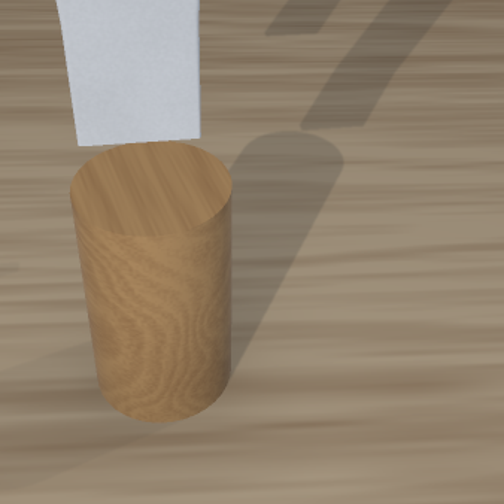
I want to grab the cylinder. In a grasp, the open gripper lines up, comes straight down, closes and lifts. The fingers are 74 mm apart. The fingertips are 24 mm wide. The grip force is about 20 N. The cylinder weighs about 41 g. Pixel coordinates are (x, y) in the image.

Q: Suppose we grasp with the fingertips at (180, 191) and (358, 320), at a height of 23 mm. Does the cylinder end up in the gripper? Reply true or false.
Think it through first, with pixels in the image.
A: Way in: clear.
Between the pads: nothing. They close 5 mm to the side of it.
Answer: false
